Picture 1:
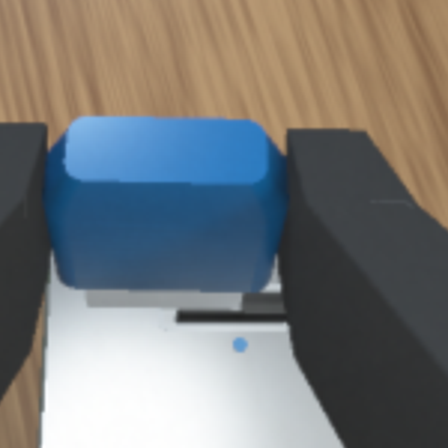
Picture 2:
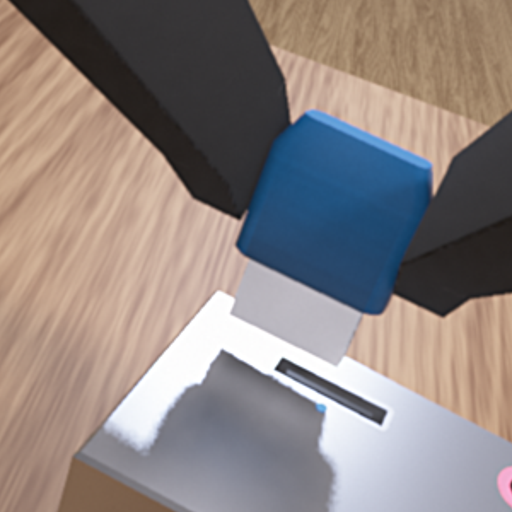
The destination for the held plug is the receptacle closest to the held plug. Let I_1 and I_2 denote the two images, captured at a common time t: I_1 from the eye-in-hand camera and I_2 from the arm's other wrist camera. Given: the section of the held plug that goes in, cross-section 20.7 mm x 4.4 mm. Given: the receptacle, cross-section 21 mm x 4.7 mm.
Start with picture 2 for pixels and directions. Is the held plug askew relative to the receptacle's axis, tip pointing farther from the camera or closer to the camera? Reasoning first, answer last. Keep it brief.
If it were straight, the held plug would be seen about 51° from end-on
It's seen about 66° from end-on
Its upper end leans 66 - 51 = 15° farther from the camera, so its tip points closer to the camera
=> closer

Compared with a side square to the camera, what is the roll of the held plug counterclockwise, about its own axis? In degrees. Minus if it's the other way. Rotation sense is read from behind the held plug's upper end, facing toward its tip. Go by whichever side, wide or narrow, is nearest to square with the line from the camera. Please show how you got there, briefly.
Across its tip, its midline runs from (231, 311) to (340, 364)
Square to the camera, that would run from (229, 314) to (341, 361)
So it's rolled about 8° clockwise
=> -8

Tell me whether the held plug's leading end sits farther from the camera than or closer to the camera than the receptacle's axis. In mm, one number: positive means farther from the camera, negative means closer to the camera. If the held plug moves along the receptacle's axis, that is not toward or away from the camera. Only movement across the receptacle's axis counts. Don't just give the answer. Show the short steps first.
Tip at (285, 337), receptacle at (330, 390)
Gap along the axis ≈ 5.0 mm
Pushed straight in, it lands at (276, 358)
Its miss has a component of 6.5 px farther from the camera
Scale that way ≈ 3.78 px/mm
Offset = 6.5 / 3.78 = 1.7 mm
=> 1.7

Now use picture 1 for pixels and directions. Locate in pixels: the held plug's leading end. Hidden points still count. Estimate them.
(163, 293)

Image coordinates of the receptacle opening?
(238, 307)

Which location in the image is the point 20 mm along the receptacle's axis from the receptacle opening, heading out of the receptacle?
(258, 281)

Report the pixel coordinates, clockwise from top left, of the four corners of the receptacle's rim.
(164, 289), (311, 290), (313, 324), (164, 323)

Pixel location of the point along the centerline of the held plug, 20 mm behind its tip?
(165, 224)

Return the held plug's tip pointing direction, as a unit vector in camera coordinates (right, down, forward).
[-0.01, 0.61, 0.80]

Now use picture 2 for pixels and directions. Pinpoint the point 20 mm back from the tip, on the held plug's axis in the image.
(329, 234)

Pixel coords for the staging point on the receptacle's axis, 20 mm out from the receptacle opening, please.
(373, 304)

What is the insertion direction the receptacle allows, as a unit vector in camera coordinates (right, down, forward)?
[-0.34, 0.75, 0.57]

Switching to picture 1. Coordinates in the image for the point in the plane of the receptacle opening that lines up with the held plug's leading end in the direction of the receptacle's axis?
(161, 299)

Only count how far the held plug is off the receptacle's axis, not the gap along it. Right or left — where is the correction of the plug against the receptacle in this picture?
Right

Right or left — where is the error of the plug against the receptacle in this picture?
Left

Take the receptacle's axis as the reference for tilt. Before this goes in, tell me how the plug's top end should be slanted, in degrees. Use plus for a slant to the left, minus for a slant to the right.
-2°

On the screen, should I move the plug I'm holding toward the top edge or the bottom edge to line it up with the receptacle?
bottom

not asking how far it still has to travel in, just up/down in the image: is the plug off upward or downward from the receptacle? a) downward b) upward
b
